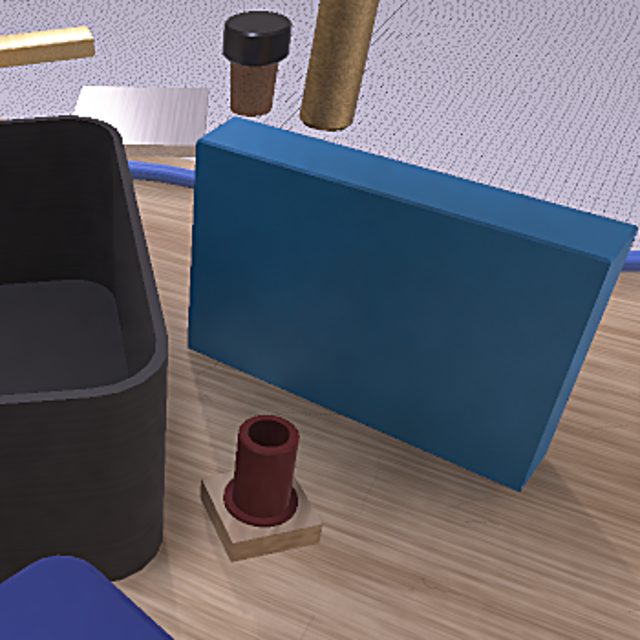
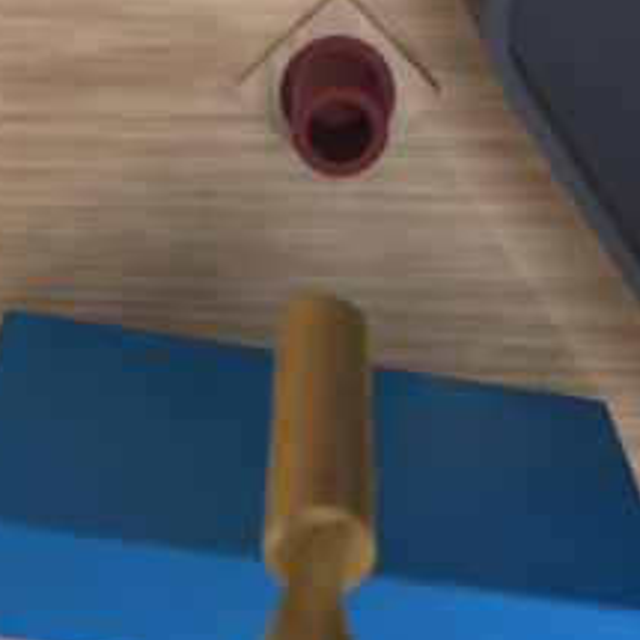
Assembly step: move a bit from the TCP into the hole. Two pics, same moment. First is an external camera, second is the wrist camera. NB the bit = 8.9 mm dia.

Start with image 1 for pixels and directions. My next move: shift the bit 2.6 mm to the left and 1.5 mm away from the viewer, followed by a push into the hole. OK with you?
No. Swing the bit's rear end 3 degrees to the left and 8 degrees toward the viewer, pivoting on its leading end. Then make that move, and guide it straight in.
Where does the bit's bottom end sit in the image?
(324,124)
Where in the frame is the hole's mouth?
(268,433)
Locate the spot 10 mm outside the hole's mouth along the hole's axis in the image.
(273,398)
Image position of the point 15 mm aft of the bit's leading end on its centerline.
(343,29)
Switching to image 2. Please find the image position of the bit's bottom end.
(323,329)
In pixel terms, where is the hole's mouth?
(340,131)
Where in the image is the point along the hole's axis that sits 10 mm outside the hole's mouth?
(341,152)
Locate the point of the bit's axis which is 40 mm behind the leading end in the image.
(317,600)
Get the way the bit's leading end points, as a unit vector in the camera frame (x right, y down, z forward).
[-0.01, -0.44, 0.90]
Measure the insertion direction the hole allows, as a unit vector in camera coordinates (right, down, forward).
[-0.03, -0.30, 0.95]
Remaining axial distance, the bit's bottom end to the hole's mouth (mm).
72.0 mm
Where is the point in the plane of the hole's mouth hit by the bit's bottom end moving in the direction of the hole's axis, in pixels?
(318,126)
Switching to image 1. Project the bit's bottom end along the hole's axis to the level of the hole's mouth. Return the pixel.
(280,439)
